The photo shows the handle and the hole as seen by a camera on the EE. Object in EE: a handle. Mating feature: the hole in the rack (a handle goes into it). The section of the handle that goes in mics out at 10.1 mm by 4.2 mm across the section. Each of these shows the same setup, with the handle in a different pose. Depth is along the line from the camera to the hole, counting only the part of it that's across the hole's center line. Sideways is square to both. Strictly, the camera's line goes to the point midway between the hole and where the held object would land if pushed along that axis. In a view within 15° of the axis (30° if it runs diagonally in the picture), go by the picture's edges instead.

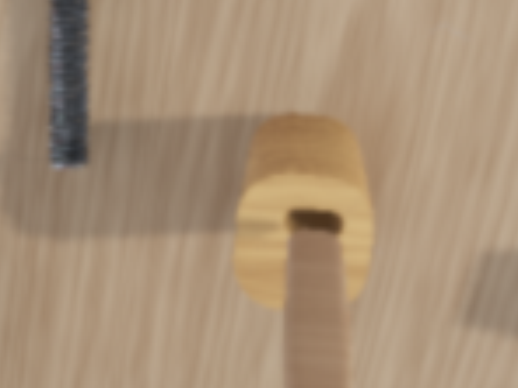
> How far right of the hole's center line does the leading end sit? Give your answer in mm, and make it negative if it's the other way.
0.0
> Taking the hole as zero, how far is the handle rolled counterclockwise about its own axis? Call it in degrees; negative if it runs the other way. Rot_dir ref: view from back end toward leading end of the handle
0.0
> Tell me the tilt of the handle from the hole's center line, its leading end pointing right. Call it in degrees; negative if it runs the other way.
0.0
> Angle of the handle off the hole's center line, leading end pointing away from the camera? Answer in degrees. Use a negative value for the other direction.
0.0
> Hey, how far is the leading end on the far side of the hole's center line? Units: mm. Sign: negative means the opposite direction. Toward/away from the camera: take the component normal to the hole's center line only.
0.0
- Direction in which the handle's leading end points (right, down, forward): [0.00, -0.28, 0.96]
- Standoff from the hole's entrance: 8.0 mm

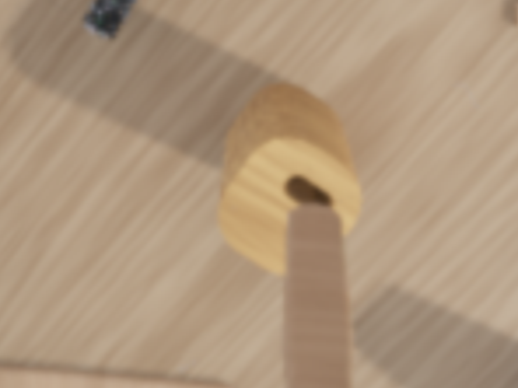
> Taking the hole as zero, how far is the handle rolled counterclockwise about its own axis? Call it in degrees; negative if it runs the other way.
+29.9
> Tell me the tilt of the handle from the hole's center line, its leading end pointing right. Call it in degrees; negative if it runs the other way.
+2.3
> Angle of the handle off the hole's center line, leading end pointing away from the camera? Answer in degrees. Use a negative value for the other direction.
-1.4
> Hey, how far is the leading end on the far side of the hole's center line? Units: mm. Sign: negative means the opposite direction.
-5.8
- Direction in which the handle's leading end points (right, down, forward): [0.00, -0.34, 0.94]
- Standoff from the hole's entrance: 26.3 mm

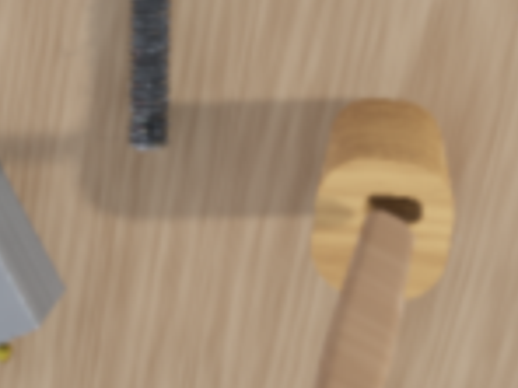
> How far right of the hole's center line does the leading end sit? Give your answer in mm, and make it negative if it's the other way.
-0.4
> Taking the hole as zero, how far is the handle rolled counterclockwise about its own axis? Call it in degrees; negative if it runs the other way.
-22.1
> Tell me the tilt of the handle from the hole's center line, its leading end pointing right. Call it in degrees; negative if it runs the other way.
+5.1
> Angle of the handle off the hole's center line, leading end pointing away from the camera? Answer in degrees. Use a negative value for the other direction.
-0.9
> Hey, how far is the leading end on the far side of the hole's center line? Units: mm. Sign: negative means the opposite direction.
-0.1
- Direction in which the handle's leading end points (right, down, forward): [0.17, -0.31, 0.94]
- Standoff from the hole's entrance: 7.9 mm

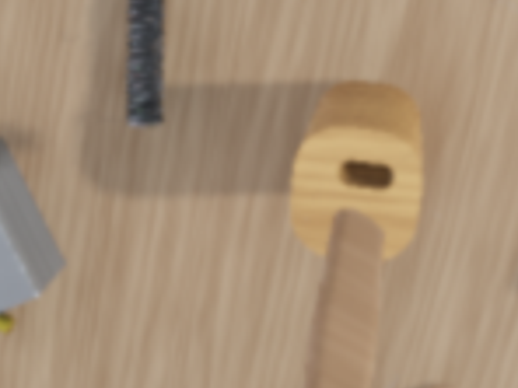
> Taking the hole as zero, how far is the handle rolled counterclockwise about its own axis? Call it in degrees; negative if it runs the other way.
-24.2
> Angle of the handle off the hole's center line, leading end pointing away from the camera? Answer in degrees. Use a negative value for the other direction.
-2.8
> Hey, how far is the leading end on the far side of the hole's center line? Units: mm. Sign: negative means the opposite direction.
+2.0
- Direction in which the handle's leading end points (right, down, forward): [0.10, -0.32, 0.94]
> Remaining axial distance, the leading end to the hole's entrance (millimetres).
Unclear from this far: about 6 to 29 mm. A closer look would settle it.

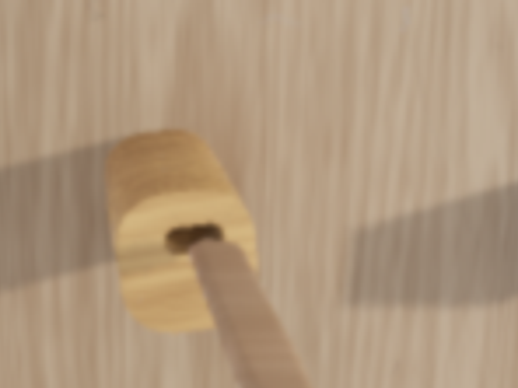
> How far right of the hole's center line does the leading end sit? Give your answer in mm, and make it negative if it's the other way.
+2.7
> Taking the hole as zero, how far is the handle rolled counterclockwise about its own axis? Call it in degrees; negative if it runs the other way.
-8.8
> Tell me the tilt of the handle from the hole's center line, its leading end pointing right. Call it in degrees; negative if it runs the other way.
0.0
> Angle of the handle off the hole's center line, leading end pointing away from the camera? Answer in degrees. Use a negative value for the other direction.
0.0
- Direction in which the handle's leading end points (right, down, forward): [-0.21, -0.26, 0.94]
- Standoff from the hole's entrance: 5.5 mm

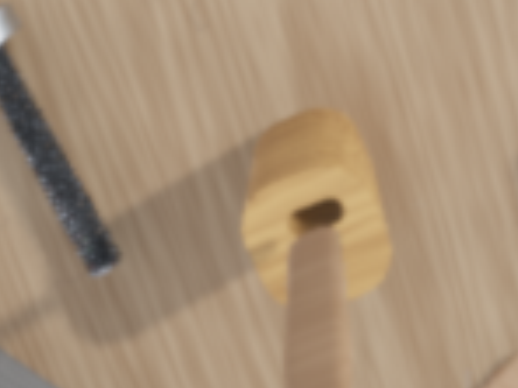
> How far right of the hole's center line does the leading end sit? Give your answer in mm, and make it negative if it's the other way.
-0.4
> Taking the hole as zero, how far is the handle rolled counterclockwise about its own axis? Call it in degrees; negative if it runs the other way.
+0.6
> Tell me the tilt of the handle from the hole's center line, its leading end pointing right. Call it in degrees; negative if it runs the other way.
0.0
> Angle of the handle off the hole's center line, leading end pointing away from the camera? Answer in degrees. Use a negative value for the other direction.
0.0
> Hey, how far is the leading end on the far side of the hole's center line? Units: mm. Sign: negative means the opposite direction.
+0.6
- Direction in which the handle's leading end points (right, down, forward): [0.00, -0.28, 0.96]
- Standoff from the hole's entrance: 9.6 mm

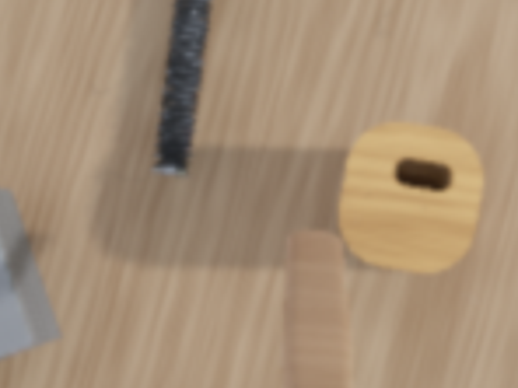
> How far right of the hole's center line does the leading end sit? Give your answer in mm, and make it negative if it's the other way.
-20.6
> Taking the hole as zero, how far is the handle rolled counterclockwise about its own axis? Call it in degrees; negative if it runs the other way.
+3.5
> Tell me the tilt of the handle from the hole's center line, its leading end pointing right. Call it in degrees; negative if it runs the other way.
-2.8
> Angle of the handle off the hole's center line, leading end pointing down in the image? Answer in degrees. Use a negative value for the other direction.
-20.7
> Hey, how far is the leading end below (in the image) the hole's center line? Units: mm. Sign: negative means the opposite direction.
+12.0
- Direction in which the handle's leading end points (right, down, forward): [0.00, -0.28, 0.96]
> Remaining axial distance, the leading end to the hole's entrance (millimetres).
Unclear when looking along the axis: about 0 to 13 mm. A look from the side would settle it.

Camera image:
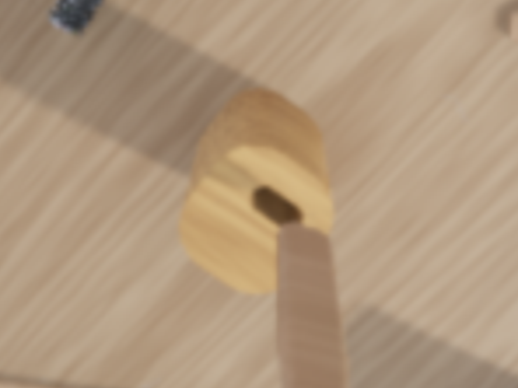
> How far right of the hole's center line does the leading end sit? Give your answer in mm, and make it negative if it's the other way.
+4.9
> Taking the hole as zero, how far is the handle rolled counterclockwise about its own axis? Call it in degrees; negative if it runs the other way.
+20.9
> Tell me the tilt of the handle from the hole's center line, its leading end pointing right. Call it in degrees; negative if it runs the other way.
0.0
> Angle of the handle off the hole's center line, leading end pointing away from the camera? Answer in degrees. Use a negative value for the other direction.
0.0
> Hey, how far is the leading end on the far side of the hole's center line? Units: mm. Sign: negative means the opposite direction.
+1.1
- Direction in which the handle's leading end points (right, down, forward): [-0.02, -0.29, 0.96]
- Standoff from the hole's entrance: 10.3 mm
